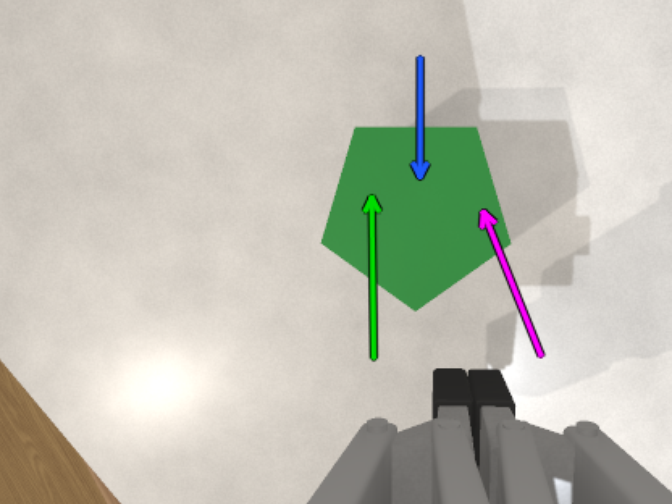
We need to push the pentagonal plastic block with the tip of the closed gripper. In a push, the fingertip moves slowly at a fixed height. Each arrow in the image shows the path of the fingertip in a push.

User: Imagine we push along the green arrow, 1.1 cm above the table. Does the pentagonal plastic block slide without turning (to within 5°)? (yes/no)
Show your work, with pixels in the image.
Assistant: The push goes from [373, 357] to [371, 197].
In the image, it goes mostly up.
The center of mass is at [418, 213].
The push's line passes left of the center of mass.
Pushing up, left of the center of mass, turns it clockwise.
Answer: no
